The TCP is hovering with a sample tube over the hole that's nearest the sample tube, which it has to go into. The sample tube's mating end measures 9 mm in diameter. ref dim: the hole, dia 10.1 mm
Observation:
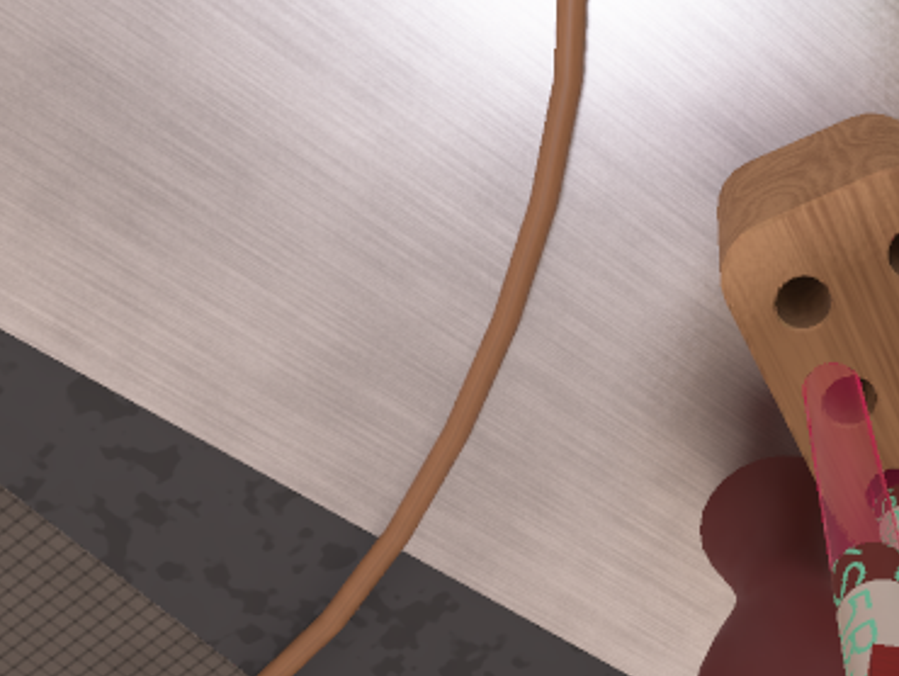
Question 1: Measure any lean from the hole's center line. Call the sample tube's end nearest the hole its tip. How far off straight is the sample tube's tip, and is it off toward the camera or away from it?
3°, toward the camera
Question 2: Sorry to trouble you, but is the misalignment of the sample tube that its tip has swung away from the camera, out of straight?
No
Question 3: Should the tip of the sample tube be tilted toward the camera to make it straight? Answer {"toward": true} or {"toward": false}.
{"toward": false}
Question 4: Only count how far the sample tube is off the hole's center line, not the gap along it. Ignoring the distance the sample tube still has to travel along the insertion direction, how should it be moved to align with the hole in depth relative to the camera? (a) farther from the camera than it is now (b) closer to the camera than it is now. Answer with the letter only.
b
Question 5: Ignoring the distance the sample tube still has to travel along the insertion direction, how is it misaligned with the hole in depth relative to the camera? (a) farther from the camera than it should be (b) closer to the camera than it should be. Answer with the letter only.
a
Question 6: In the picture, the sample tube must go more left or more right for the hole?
More left
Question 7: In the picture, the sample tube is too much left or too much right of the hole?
Too much right
